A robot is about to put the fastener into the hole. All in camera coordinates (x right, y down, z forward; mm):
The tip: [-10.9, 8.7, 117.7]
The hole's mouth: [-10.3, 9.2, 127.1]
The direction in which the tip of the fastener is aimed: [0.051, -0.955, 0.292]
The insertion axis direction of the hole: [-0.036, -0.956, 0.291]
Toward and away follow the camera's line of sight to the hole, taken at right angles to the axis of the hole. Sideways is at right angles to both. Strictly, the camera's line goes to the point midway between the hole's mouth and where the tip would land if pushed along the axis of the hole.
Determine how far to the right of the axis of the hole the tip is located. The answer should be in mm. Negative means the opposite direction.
-1
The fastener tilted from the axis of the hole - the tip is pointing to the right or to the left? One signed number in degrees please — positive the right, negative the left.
5.0
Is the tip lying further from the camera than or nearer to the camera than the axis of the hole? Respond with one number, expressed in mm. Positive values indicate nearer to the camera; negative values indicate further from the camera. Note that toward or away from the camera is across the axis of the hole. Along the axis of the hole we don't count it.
9
